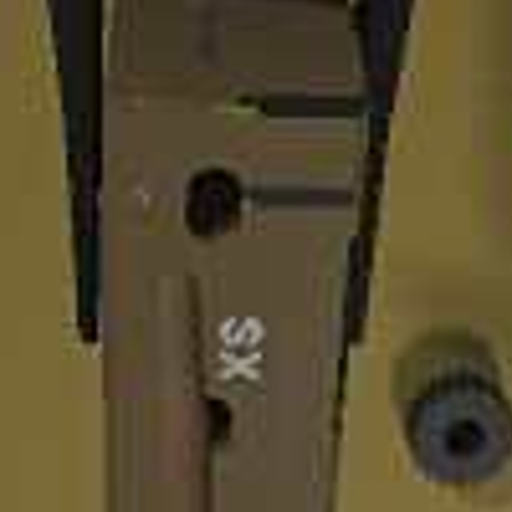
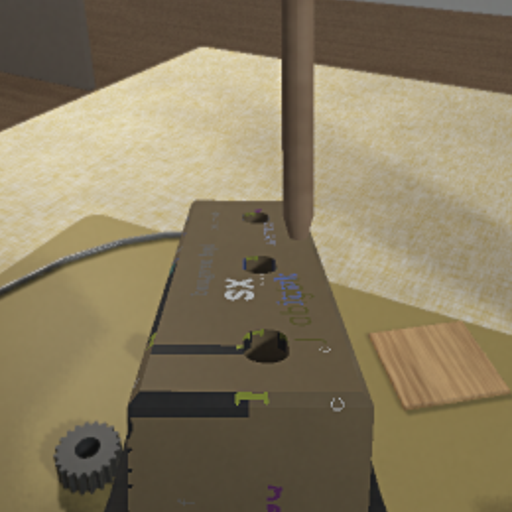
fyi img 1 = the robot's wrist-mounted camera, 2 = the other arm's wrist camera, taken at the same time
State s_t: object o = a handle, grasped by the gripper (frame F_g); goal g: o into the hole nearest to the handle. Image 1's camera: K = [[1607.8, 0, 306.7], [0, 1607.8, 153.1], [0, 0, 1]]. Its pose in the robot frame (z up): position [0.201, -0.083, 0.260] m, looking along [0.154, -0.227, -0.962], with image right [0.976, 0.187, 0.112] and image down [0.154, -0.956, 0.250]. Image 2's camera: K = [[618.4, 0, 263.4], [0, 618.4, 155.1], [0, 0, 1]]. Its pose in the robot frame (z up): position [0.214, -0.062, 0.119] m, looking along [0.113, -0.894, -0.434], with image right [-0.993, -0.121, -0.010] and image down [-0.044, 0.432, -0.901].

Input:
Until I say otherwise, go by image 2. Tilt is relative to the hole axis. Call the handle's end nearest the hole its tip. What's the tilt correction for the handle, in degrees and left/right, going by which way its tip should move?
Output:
2° left
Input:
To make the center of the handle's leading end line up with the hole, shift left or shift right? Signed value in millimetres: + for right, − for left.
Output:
-5.0
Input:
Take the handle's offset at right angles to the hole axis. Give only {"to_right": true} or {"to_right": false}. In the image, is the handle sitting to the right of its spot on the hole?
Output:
{"to_right": true}
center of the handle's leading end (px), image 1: [176, 286]
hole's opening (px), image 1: [214, 206]
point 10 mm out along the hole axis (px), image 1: [214, 244]
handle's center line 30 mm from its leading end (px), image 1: [184, 431]
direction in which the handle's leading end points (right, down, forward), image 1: [-0.10, -0.48, 0.87]
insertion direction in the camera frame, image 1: [-0.06, -0.50, 0.87]
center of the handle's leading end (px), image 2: [298, 234]
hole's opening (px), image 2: [265, 345]
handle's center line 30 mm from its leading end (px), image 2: [297, 53]
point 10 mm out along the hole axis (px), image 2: [267, 290]
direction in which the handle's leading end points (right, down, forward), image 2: [0.01, 0.98, 0.20]
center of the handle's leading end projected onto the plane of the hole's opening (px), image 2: [294, 345]
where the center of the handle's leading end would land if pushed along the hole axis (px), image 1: [178, 204]
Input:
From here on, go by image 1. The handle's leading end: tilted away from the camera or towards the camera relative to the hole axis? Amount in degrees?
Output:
away, 1 deg
